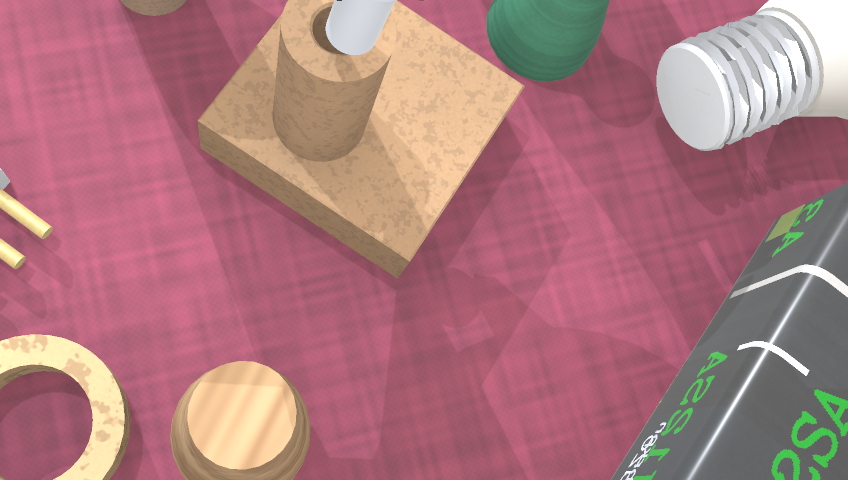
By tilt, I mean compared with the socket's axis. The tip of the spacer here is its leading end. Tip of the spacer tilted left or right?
Left

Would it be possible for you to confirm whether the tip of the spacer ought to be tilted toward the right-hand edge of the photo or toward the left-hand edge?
It ought to be tilted toward the right-hand edge.

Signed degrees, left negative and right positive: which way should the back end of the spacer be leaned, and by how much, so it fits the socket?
-5°

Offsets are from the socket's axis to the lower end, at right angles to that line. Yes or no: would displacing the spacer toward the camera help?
No

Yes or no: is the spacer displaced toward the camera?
Yes

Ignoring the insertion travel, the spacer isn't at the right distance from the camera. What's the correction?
Move it farther from the camera.

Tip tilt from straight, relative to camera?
4° toward the camera.

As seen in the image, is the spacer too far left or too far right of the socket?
Too far right

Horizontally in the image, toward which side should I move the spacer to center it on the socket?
The left.

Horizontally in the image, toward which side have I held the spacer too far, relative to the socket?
The right.
